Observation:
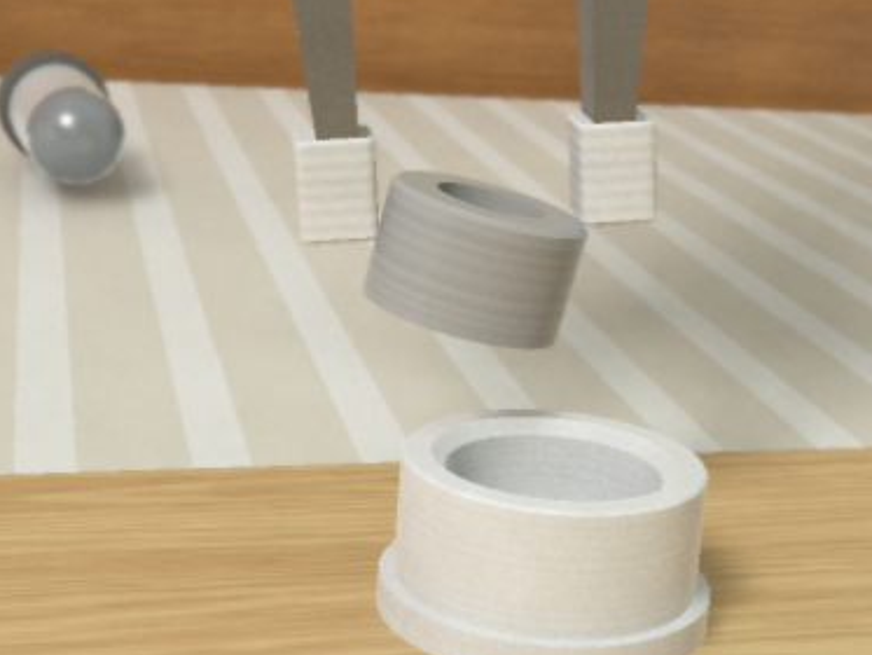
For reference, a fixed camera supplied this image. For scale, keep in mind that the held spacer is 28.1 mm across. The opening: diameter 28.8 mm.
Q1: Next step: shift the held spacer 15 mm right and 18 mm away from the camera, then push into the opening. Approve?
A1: No. That move goes the wrong way. Tilt the held spacer's tail end 11° left, pivoting on its lower end. Move the held spacer 15 mm right and 18 mm toward the camera. Then push it straight in.
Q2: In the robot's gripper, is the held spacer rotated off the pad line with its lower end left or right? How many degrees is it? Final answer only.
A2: 18° left
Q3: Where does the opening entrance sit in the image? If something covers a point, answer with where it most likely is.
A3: [555, 456]
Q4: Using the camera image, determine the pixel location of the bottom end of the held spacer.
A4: [459, 313]
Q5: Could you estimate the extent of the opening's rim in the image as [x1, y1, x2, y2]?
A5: [446, 421, 663, 495]
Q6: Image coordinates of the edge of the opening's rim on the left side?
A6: [446, 447]
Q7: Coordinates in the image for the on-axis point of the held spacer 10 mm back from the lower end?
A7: [478, 245]
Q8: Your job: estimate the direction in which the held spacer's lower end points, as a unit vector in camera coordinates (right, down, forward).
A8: [-0.27, 0.94, 0.22]
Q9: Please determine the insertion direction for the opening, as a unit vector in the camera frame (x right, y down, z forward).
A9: [-0.08, 0.97, 0.25]
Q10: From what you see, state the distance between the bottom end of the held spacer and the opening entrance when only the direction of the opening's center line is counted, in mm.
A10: 14
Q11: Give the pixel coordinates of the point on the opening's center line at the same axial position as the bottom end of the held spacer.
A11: [564, 357]
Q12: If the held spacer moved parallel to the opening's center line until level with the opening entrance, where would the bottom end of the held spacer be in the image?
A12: [452, 406]
